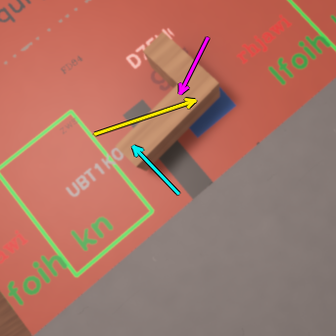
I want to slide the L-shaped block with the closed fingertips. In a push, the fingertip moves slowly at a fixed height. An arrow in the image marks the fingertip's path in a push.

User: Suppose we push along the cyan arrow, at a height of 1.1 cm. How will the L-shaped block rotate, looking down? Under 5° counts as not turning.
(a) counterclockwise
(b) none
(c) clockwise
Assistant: c
